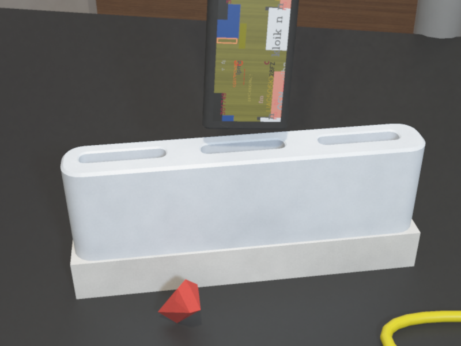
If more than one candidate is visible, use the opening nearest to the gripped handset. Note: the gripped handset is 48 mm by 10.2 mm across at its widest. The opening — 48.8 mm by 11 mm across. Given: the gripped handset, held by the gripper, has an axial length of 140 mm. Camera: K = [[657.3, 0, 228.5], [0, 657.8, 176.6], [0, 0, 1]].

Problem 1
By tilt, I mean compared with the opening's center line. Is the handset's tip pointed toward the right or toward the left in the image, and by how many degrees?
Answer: Toward the left, 3°

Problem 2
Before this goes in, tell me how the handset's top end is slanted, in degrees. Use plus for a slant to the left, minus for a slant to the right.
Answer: -3°

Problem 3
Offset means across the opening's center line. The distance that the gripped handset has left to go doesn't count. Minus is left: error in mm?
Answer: 0.9 mm

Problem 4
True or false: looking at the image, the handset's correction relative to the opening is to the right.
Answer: False

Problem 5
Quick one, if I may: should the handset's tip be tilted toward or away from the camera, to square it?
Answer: Away

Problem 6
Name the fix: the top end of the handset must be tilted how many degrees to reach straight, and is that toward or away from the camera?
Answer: 10 degrees toward the camera

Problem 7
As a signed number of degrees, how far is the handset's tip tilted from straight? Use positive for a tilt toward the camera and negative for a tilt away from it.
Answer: +10°
